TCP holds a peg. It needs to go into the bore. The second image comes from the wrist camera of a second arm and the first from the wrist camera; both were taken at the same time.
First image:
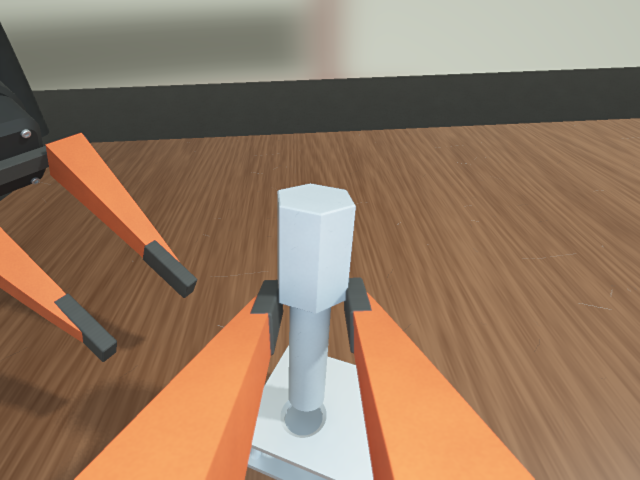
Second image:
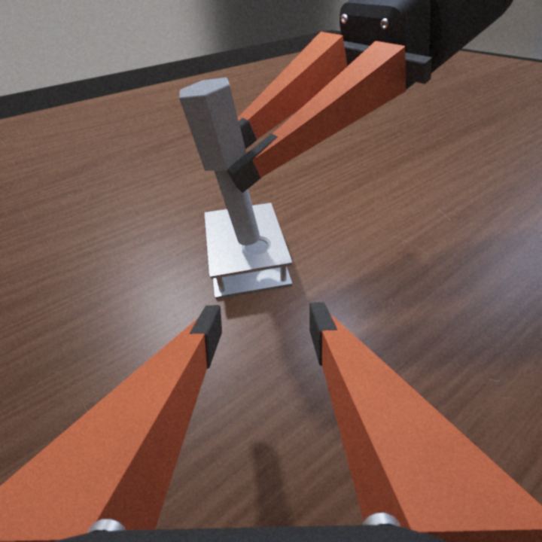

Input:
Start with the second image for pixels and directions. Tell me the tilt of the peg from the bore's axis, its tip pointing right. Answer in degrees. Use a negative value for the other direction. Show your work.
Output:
Tip at (248, 237)
50 mm back along its center line: (230, 177)
If it were straight, that would be at (241, 176)
The difference has a component of 10.8 px left
At about 1.57 px/mm, that's 10.8 / 1.57 = 6.9 mm
Its top leans asin(6.9 / 50) = 8° that way, so its tip points right
=> 8
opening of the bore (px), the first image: (303, 415)
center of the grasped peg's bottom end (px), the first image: (306, 396)
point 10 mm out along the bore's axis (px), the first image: (302, 402)
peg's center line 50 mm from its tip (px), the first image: (310, 313)
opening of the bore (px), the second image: (256, 244)
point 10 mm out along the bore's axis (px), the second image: (255, 234)
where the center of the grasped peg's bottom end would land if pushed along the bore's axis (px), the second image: (249, 246)
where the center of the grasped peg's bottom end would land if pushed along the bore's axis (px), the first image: (307, 405)
